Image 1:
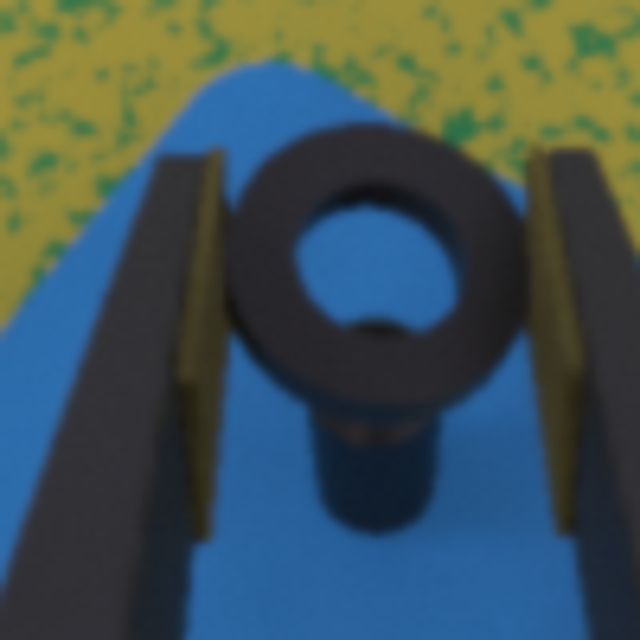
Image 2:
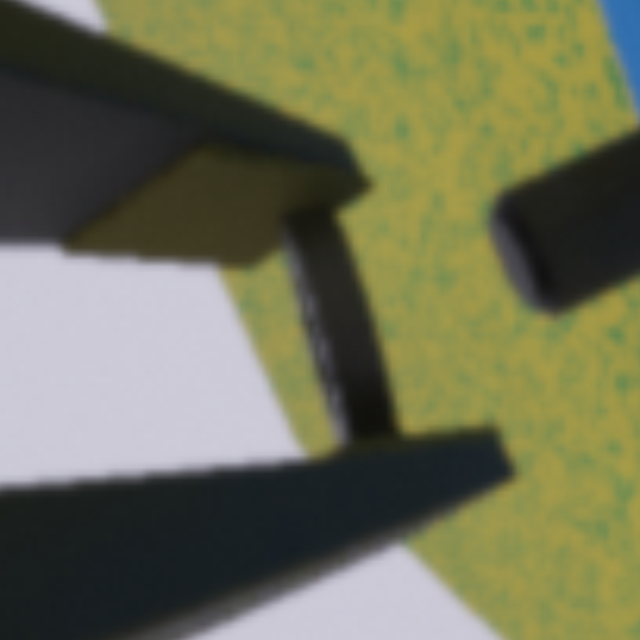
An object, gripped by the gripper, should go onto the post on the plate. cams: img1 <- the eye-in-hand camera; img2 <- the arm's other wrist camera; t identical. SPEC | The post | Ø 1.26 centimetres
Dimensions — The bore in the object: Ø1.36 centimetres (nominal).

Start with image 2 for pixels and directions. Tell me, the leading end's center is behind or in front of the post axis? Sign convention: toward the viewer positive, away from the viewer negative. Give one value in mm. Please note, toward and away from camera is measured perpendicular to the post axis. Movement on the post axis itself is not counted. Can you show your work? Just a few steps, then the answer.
Image 2: leading end at [365, 335], post at [511, 262]
Image 1: leading end at [373, 282], post at [374, 373]
Let g be the gap along the axis, d the offset away from image 2's camera, and s the offset downward in image 2
s ≈ 0.4 mm
In image 2 it looks 14.5 mm out along the axis: 0.98 g + 0.22 d = 14.5
In image 1 it looks 7.4 mm out along the axis: 0.39 g + 0.9 d + 0.2 s = 7.4
Solving: g = 14.4 mm, d = 1.9 mm
Answer: -1.9
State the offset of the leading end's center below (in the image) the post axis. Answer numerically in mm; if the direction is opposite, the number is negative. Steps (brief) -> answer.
Leading end at [365, 335], post at [511, 262]
Gap along the axis ≈ 14.4 mm
Pushed straight on, it lands at [508, 268]
Its miss has a component of 4.3 px toward the bottom of the picture
Scale that way ≈ 11.14 px/mm
Offset = 4.3 / 11.14 = 0.4 mm
Answer: 0.4
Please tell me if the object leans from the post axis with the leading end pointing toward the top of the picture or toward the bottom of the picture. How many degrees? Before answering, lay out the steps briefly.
Leading end at [365, 335]
10 mm back along its center line: [257, 365]
If it were straight, that would be at [264, 383]
The difference has a component of 18.6 px toward the top of the picture
At about 11.27 px/mm, that's 18.6 / 11.27 = 1.7 mm
Its rear end leans asin(1.7 / 10) = 10° that way, so its leading end points toward the bottom of the picture
Answer: Down, 10 degrees
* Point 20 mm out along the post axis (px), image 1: [372, 273]
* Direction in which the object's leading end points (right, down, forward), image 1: [-0.23, 0.48, 0.85]
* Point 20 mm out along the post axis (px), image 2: [308, 357]
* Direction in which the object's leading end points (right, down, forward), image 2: [0.96, -0.26, 0.05]
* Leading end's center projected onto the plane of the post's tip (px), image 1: [374, 353]
